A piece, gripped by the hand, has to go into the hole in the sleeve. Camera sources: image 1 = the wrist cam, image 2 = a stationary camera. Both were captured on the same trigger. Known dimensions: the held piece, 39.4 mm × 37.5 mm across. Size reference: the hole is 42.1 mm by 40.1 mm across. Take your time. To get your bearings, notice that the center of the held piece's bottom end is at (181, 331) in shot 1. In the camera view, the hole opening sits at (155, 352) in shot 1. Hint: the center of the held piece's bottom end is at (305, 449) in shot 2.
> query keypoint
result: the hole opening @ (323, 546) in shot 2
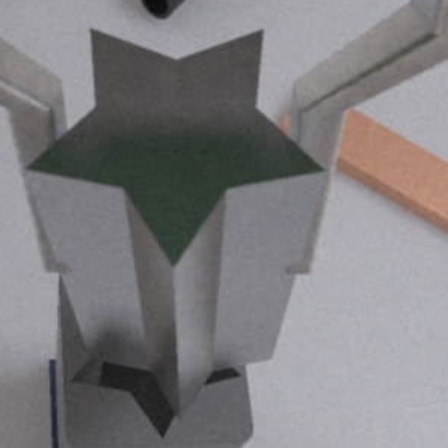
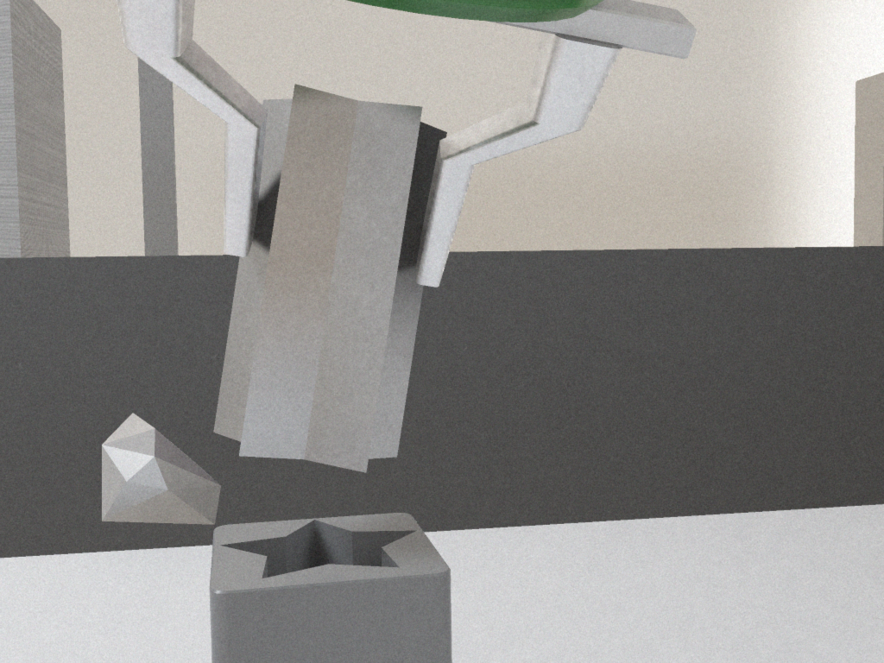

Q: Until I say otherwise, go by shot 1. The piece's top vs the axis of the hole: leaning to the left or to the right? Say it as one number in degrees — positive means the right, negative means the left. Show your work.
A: Tip at (181, 331)
50 mm back along its center line: (178, 212)
If it were straight, that would be at (231, 209)
The difference has a component of 49.3 px to the left
At about 6.29 px/mm, that's 49.3 / 6.29 = 7.8 mm
Its top leans asin(7.8 / 50) = 9° that way, so its tip points to the right
So: -9
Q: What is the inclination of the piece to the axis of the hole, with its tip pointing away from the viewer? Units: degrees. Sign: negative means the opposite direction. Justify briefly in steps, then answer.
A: Tip at (181, 331)
50 mm back along its center line: (178, 212)
If it were straight, that would be at (231, 209)
The difference has a component of 19.4 px toward the viewer
At about 5.32 px/mm, that's 19.4 / 5.32 = 3.6 mm
Its top leans asin(3.6 / 50) = 4° that way, so its tip points away from the viewer
So: 4
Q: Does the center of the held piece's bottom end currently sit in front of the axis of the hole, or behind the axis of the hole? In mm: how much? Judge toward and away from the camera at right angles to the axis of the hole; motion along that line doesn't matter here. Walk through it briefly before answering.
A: Shot 1: tip at (181, 331), hole at (155, 352)
Shot 2: tip at (305, 449), hole at (323, 546)
Let g be the gap along the axis, d the offset away from shot 1's camera, and s the offset to the right in shot 1
s ≈ 3.9 mm
In shot 1 it looks 6.2 mm out along the axis: 0.39 g + 0.92 d - 0.02 s = 6.2
In shot 2 it looks 19.9 mm out along the axis: 0.96 g - 0.26 d + 0.09 s = 19.9
Solving: g = 19.9 mm, d = -1.6 mm
So: in front, 1.6 mm
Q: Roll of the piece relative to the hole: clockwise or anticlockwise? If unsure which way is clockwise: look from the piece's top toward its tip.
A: clockwise
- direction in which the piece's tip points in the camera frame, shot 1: [0.00, 0.32, 0.95]
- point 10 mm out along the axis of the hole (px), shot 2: (322, 499)
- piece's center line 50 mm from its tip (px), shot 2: (341, 211)
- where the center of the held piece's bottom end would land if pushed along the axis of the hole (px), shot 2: (307, 543)
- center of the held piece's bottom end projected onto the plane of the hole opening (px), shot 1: (168, 363)
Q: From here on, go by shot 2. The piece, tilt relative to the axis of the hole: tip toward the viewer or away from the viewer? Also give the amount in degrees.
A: toward, 1 degree
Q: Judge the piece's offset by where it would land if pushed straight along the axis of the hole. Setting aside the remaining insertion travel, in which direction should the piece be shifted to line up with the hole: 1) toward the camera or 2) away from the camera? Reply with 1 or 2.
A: 1
